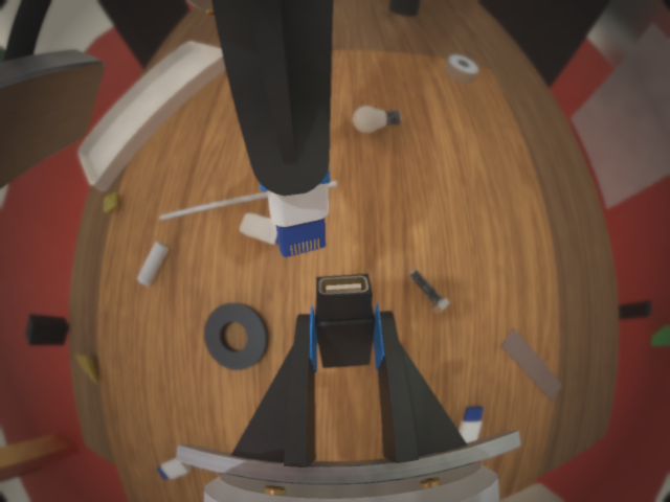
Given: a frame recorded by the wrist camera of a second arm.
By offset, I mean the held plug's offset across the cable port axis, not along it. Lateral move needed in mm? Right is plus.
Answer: 11.8 mm
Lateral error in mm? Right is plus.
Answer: -11.8 mm
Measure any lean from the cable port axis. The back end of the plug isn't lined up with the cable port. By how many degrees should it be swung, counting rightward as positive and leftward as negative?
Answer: -2.3°
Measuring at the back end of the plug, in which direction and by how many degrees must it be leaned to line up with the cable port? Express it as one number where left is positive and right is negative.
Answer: +2.3°
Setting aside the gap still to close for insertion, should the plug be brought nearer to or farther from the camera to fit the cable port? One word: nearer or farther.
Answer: nearer
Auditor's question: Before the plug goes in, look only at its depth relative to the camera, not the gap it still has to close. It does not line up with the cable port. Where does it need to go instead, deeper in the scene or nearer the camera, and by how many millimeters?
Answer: Nearer the camera, 6.1 mm
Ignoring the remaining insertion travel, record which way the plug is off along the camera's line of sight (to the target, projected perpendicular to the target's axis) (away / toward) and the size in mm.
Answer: Away, 6.1 mm
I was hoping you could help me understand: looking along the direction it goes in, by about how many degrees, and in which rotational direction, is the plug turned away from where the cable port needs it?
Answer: 21.9° counterclockwise
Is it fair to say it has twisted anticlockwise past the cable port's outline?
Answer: Yes
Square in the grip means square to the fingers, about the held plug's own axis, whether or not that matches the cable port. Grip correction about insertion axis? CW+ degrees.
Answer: +18.1°
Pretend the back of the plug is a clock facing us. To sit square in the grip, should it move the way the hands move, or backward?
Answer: It should move the way the hands move, 18.1°.
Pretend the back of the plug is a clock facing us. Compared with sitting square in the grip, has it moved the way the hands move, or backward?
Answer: It has moved backward, 18.1°.
